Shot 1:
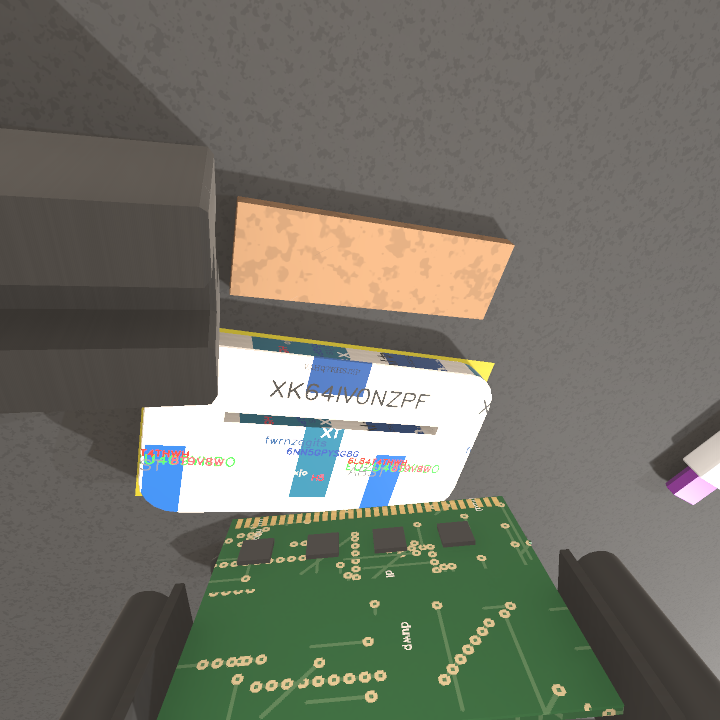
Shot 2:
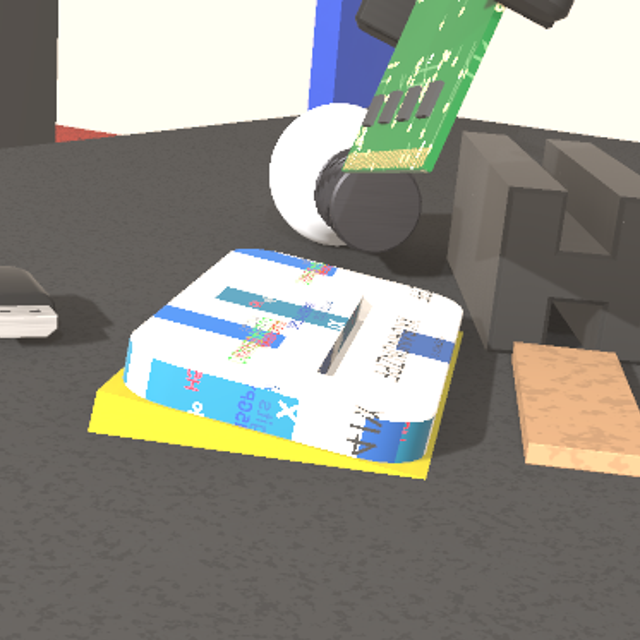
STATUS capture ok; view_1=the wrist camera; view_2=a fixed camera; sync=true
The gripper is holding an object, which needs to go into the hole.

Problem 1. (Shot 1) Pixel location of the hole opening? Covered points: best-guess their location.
(339, 424)

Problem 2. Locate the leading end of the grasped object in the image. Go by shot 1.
(367, 509)

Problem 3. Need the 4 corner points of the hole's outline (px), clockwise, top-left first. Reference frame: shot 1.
(225, 412), (438, 426), (435, 434), (223, 421)

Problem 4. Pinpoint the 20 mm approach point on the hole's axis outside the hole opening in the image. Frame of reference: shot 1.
(355, 469)

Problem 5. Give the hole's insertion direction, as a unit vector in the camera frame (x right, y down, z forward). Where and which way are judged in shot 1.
[-0.25, -0.47, 0.84]

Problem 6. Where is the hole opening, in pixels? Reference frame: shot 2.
(350, 331)

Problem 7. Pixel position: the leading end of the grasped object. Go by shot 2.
(380, 171)

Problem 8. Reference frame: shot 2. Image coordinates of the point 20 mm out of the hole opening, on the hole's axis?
(372, 236)

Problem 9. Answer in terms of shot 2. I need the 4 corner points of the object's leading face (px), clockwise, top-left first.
(342, 170), (421, 168), (429, 172), (348, 174)

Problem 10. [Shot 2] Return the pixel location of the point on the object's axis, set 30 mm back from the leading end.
(445, 27)

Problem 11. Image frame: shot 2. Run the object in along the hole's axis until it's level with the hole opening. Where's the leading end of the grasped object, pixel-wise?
(343, 329)

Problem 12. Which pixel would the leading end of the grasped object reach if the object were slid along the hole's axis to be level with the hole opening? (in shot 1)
(338, 428)

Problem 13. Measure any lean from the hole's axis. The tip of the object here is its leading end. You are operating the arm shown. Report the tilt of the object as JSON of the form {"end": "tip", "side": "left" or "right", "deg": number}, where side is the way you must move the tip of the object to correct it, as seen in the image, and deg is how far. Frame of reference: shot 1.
{"end": "tip", "side": "left", "deg": 9}

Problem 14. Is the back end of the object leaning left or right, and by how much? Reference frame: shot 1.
Left, 9°

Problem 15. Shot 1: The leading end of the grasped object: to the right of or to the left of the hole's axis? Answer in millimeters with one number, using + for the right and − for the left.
-0.6

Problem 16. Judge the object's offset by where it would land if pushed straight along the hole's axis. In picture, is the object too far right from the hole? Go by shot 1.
No

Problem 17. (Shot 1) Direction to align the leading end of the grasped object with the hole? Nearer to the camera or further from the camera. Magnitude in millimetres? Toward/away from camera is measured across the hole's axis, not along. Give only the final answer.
Nearer, 1.3 mm

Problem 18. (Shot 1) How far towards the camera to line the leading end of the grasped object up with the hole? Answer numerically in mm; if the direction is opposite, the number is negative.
1.3

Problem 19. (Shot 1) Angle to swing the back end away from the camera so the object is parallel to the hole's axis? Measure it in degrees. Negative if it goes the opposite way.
16

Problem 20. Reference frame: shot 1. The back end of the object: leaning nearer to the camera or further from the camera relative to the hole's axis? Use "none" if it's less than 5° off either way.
Nearer

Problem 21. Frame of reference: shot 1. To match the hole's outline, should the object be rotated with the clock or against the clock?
with
